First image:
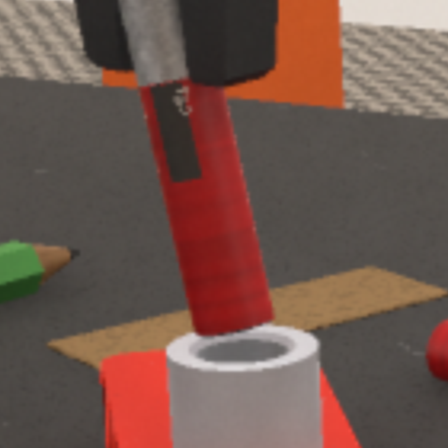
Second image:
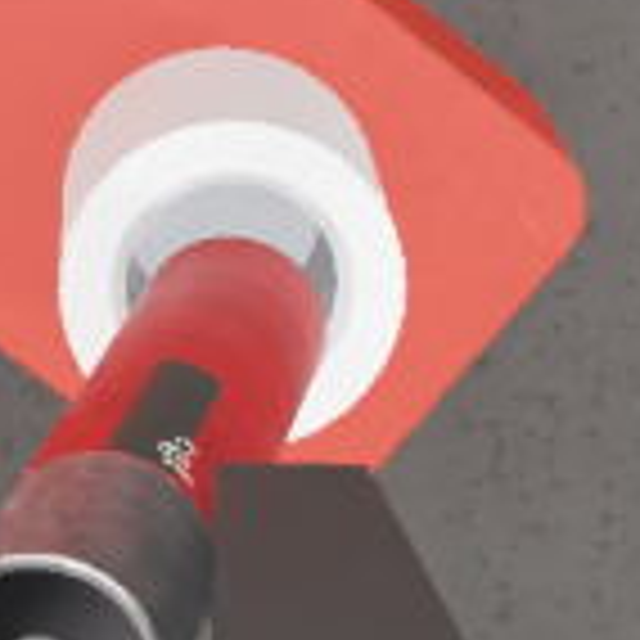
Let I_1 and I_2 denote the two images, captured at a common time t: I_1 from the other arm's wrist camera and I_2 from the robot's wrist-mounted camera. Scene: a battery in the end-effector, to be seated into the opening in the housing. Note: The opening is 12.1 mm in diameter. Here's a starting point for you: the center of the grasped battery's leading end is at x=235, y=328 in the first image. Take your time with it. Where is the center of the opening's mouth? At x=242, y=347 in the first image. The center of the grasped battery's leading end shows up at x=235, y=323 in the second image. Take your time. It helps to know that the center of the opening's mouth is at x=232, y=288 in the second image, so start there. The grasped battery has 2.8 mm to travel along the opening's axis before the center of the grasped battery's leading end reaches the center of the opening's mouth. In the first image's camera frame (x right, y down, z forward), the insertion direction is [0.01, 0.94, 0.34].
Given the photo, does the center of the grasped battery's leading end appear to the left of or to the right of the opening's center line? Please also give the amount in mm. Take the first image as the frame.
left, 0.7 mm
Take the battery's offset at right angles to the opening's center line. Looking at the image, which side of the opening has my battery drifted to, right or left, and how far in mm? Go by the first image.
Left, 0.7 mm
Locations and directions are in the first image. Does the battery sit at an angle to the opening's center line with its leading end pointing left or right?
right
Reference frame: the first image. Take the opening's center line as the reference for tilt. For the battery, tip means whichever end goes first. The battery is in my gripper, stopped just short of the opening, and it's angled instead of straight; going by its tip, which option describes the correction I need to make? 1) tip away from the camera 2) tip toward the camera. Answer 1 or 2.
1
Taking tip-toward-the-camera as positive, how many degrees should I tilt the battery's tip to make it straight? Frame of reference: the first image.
-9 degrees
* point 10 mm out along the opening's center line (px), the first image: x=238, y=272
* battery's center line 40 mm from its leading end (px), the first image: x=165, y=18
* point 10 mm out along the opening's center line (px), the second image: x=240, y=349
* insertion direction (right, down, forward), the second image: [0.00, -0.19, 0.98]
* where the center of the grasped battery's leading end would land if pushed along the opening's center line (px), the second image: x=232, y=306
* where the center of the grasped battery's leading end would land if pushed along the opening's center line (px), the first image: x=236, y=349
